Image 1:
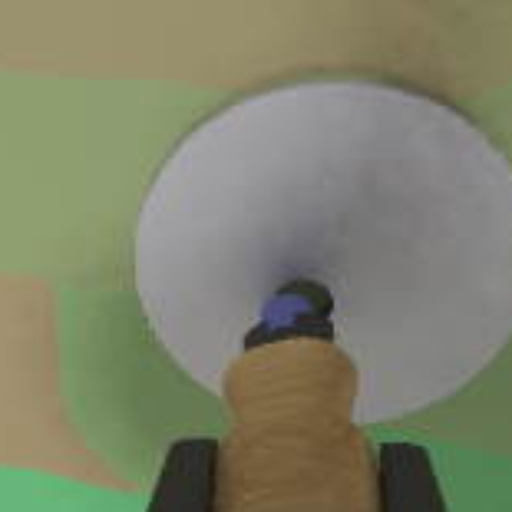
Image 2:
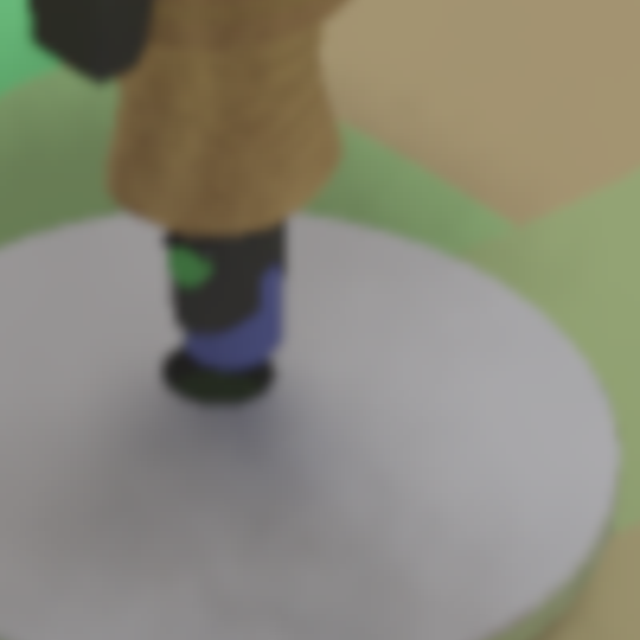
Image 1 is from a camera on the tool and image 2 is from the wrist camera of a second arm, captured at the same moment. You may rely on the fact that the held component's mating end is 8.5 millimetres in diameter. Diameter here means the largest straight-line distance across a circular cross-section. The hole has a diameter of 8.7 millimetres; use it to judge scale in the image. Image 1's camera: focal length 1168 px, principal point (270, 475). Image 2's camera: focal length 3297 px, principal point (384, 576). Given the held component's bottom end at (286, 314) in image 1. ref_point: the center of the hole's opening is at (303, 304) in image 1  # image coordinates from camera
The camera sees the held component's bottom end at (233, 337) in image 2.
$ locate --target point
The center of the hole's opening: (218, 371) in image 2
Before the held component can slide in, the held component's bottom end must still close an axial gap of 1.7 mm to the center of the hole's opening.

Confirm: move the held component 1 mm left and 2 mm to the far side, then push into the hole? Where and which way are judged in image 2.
No. That move goes the wrong way. Swing the held component's rear end 4 deg right, pivoting on its leading end. Shift the held component 1 mm left and 2 mm to the near side. Then guide it straight in.
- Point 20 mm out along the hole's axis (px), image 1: (302, 383)
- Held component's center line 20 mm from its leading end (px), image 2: (222, 129)
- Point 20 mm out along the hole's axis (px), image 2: (225, 163)
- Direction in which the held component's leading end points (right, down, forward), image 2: [0.01, 0.76, 0.65]
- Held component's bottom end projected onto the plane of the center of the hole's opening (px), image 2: (233, 354)
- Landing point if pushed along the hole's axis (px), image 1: (287, 308)
